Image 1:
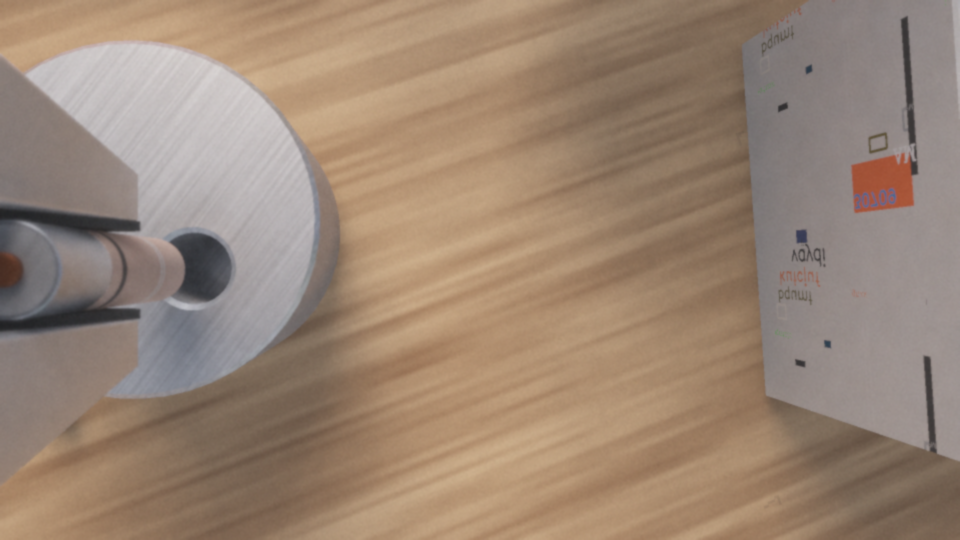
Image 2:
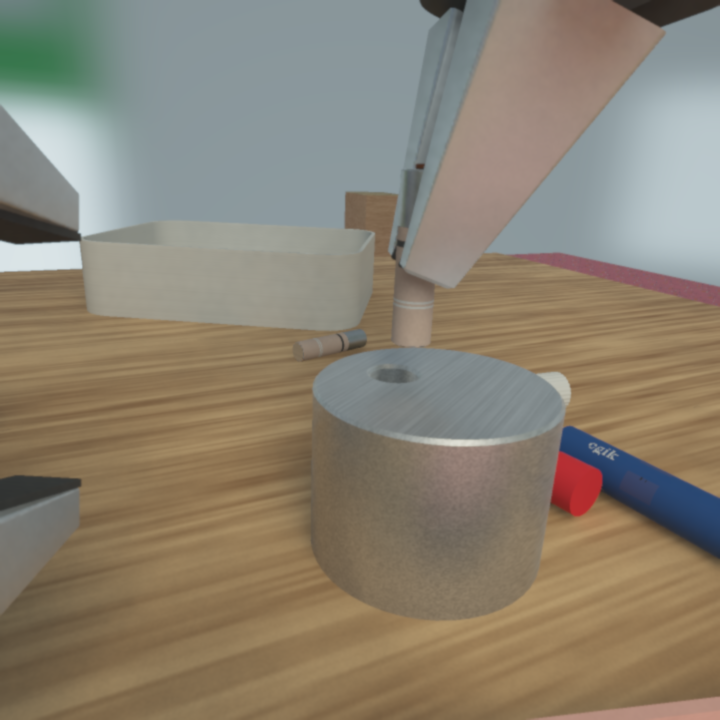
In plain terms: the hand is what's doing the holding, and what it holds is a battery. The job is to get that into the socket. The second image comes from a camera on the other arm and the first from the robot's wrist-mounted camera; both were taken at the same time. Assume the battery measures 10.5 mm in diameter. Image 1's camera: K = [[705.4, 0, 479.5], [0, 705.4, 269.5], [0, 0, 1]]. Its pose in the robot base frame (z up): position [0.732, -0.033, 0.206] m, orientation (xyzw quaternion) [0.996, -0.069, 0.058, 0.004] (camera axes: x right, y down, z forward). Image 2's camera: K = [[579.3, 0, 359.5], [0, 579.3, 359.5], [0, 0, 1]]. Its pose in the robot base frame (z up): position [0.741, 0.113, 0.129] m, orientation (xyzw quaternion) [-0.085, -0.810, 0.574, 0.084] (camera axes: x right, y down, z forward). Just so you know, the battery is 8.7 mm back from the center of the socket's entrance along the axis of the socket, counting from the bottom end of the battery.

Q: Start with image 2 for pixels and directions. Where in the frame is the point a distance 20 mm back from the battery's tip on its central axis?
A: (415, 267)
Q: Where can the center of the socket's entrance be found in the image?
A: (394, 373)
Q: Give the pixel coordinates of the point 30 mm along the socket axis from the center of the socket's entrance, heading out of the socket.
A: (400, 262)
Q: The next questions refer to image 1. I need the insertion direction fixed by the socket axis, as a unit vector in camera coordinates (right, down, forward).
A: [-0.12, 0.00, 0.99]
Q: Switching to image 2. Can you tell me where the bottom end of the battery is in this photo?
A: (410, 342)
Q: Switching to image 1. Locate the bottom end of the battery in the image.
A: (152, 269)
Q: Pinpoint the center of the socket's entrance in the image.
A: (193, 268)
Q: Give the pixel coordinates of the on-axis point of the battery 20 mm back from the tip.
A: (102, 269)
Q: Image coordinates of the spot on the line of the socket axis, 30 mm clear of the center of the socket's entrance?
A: (129, 268)
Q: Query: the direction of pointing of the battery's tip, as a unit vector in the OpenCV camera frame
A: [-0.12, 0.00, 0.99]
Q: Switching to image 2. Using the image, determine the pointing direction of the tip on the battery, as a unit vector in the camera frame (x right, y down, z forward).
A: [-0.04, 0.94, 0.33]
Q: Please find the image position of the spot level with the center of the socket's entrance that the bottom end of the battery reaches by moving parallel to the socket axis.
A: (408, 372)
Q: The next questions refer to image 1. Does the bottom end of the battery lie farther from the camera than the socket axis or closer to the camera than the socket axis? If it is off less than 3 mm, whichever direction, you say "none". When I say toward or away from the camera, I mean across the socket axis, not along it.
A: Farther
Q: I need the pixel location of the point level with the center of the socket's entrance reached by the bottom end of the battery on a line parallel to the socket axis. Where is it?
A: (169, 269)
